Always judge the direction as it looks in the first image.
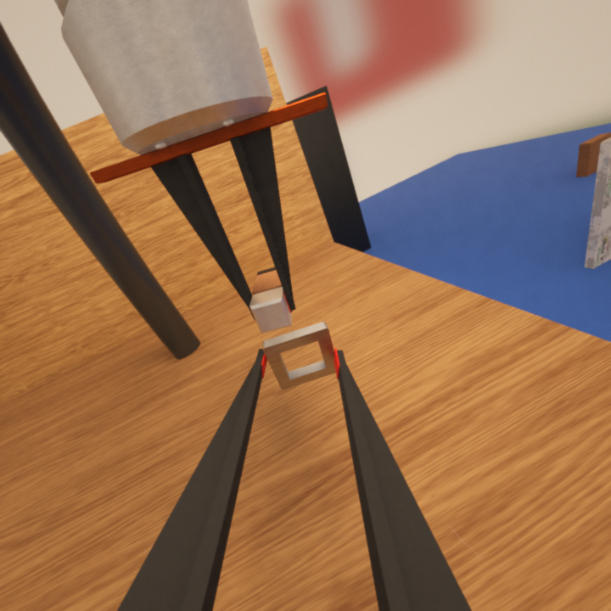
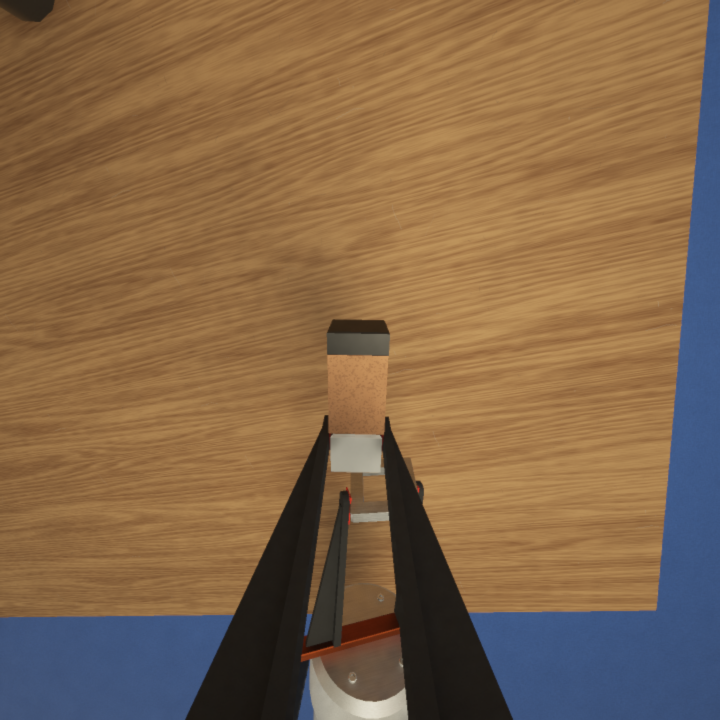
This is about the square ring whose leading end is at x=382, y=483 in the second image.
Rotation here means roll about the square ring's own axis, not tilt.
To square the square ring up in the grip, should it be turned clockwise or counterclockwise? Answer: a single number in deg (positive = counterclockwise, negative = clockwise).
-15.1
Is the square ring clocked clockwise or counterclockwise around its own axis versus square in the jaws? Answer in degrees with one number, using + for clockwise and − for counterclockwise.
-15.1
